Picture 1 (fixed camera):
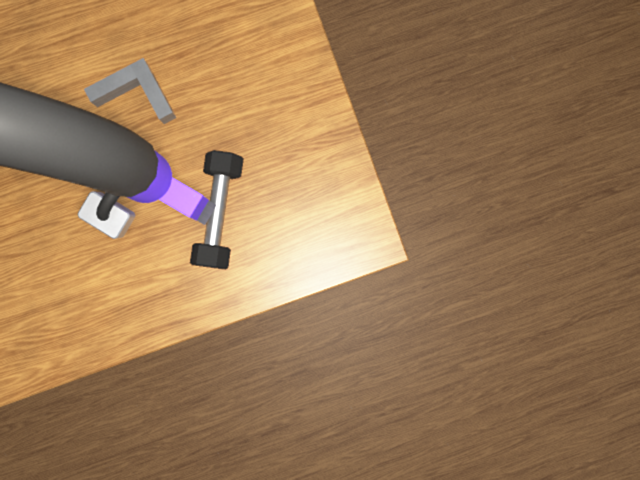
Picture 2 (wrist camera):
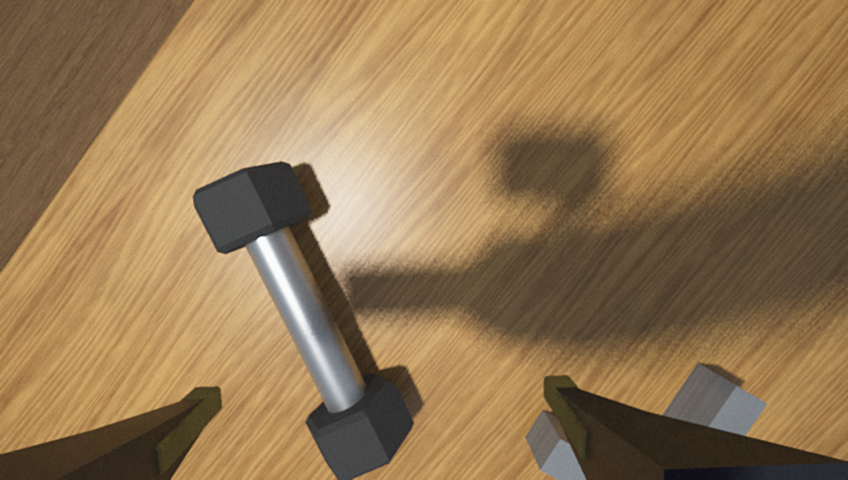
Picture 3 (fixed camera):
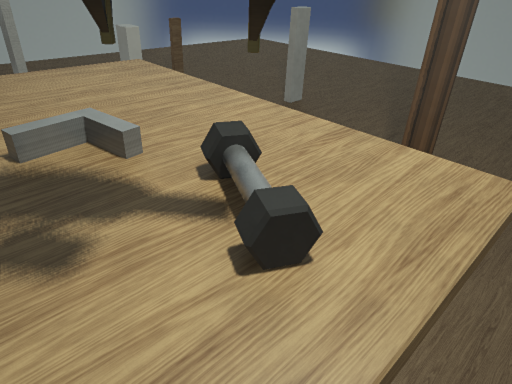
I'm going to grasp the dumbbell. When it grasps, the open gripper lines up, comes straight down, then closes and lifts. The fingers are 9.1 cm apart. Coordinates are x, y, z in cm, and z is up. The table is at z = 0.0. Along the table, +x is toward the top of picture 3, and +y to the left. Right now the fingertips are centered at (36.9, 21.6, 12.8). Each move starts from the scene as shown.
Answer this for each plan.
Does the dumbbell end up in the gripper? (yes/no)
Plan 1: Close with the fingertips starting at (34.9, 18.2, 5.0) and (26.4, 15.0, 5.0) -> no
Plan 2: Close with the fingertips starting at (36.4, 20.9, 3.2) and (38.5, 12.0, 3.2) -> no
